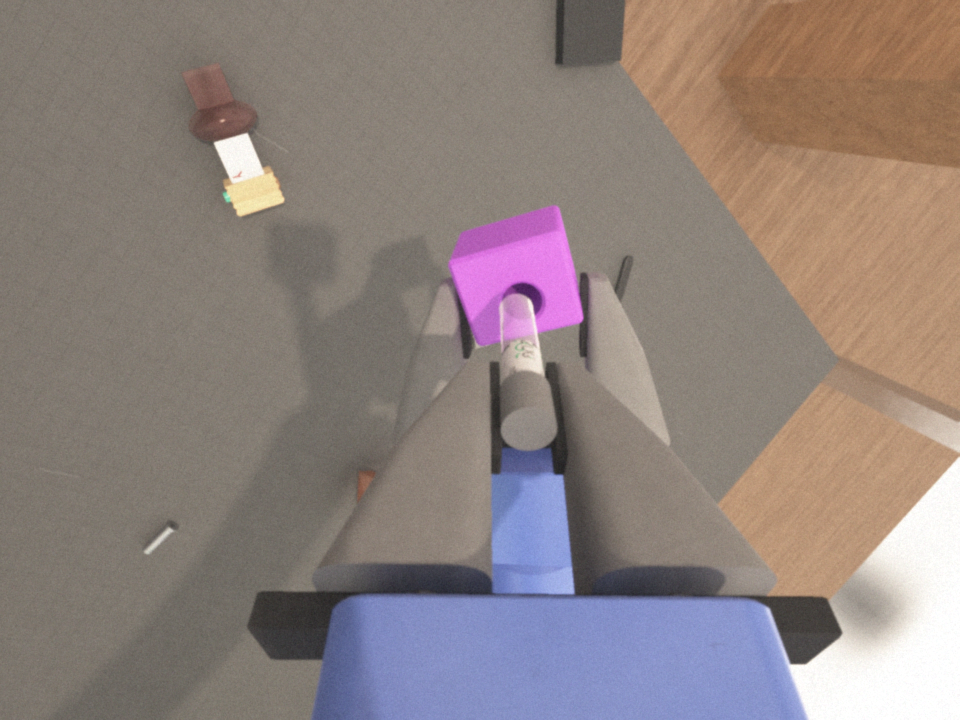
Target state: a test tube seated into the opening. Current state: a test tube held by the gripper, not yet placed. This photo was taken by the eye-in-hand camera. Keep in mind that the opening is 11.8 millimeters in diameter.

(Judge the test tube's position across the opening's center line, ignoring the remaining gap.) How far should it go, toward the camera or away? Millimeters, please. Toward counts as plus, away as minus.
-2.0 mm

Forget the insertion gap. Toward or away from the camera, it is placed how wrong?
Too much toward the camera

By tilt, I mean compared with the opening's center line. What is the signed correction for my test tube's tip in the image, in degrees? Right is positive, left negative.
5°

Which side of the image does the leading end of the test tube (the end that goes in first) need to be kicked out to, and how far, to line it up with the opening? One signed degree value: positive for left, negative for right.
-5°

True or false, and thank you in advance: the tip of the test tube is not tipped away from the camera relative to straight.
True

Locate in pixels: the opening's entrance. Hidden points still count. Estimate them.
(521, 303)

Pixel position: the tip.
(515, 307)

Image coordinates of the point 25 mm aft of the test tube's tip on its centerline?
(521, 355)

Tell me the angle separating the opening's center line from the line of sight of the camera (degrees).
25°

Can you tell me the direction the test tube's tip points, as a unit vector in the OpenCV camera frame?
[0.01, -0.54, 0.84]

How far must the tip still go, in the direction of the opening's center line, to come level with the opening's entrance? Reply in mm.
7.3 mm

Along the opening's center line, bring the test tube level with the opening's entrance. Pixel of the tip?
(516, 296)

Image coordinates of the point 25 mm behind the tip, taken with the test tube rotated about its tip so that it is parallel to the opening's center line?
(511, 352)
